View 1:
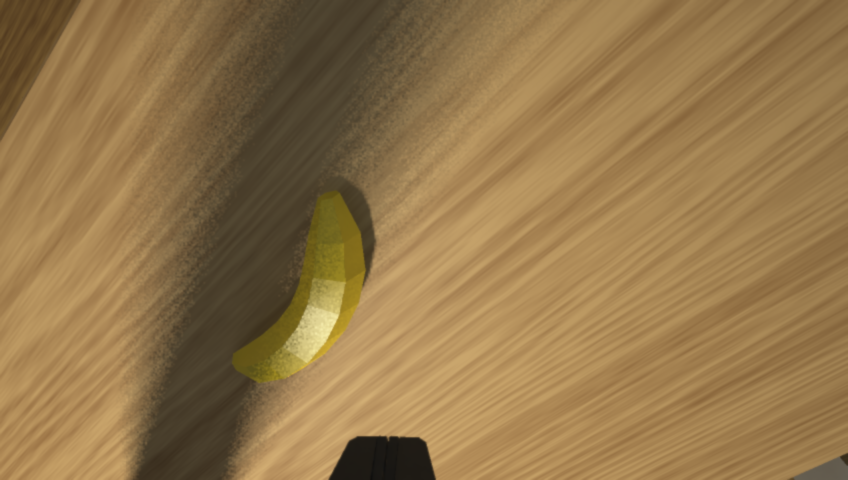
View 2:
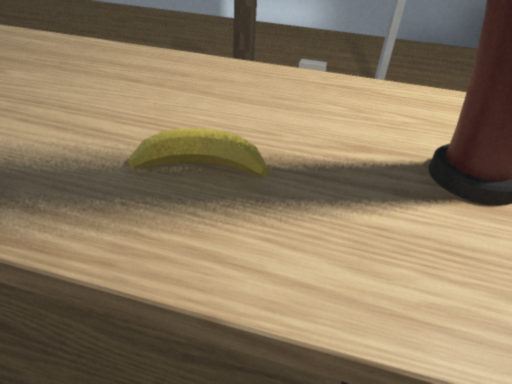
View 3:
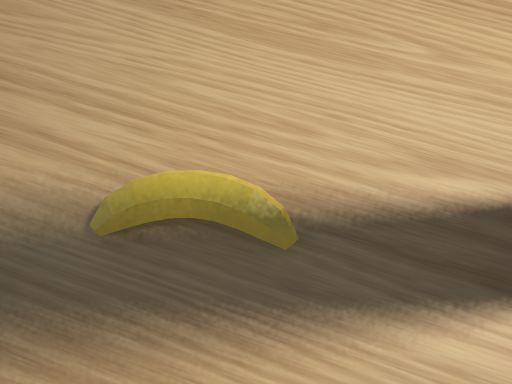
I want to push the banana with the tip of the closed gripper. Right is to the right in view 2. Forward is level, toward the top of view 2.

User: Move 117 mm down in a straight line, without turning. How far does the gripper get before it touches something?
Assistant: All the way
